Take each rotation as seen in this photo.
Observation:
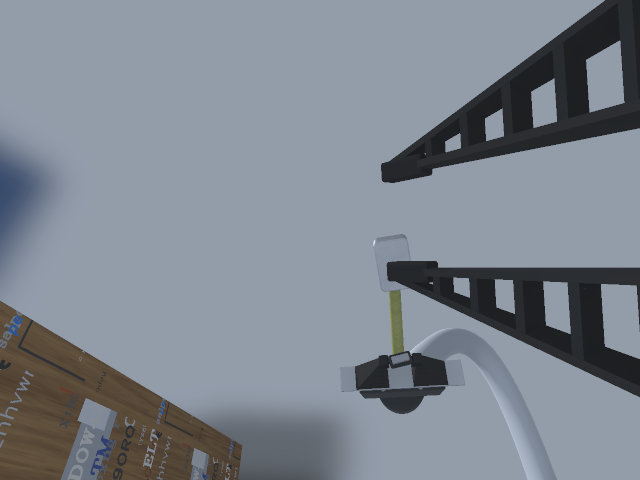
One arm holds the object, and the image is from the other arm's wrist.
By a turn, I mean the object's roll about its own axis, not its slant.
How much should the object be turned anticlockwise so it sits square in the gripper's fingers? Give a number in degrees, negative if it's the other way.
-10

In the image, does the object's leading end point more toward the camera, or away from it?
Toward
